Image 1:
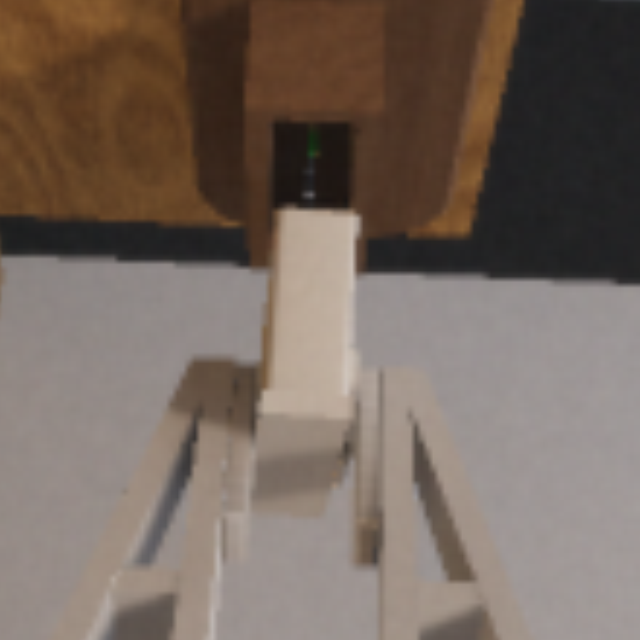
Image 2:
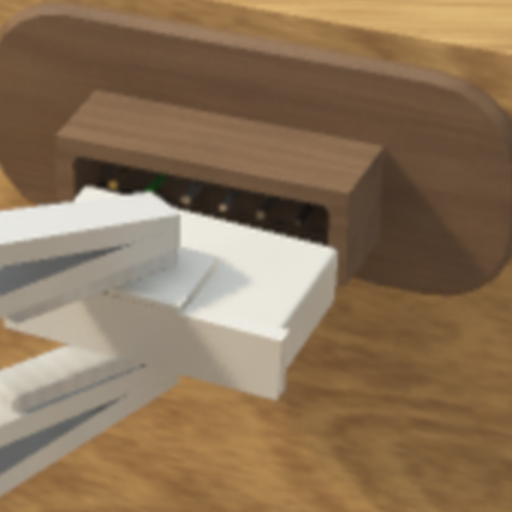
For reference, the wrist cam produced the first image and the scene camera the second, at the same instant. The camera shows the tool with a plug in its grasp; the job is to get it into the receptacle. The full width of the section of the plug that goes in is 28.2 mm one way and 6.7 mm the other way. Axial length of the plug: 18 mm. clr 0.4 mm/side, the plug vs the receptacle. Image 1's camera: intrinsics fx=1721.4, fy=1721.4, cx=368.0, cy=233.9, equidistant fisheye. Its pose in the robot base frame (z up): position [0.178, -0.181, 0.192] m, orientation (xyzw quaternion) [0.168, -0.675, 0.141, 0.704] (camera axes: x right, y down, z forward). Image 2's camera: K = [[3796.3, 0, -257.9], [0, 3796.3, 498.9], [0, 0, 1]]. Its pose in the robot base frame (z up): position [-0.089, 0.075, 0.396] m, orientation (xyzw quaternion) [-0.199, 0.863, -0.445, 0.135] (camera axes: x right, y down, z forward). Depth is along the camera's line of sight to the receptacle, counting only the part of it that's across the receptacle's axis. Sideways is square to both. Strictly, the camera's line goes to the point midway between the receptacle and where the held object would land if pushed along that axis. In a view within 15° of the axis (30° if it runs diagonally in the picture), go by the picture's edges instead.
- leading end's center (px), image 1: (306, 275)
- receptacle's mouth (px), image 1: (309, 199)
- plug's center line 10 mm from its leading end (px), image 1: (299, 379)
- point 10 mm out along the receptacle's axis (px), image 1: (304, 301)
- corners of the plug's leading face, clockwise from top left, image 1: (277, 204), (358, 211), (330, 335), (262, 329)
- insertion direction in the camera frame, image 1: [0.03, -0.90, 0.43]
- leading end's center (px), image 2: (208, 243)
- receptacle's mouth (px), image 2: (199, 210)
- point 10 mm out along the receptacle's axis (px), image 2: (162, 256)
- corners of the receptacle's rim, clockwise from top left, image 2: (72, 154), (329, 206), (327, 267), (73, 214)
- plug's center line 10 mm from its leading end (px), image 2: (172, 291)
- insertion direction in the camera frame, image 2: [0.46, -0.53, 0.71]
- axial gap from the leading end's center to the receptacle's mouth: 6.0 mm
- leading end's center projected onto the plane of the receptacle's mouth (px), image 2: (229, 216)
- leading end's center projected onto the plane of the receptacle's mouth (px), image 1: (309, 216)
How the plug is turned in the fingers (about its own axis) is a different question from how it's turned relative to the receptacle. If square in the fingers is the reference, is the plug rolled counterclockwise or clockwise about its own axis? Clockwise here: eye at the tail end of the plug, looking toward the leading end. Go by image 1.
clockwise
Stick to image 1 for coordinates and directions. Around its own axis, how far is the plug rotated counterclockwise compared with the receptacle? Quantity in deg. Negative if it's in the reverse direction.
-3
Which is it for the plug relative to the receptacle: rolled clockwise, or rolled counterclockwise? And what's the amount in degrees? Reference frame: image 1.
3 degrees clockwise
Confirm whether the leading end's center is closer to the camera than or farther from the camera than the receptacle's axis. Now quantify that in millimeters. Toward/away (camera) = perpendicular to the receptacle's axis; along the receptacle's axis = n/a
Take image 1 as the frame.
3.5 mm farther
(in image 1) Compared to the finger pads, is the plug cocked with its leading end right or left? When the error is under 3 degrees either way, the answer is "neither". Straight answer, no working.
neither
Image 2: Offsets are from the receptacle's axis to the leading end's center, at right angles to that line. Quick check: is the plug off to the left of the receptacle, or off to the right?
It's off to the right.
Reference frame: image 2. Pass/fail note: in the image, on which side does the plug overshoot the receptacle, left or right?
Right
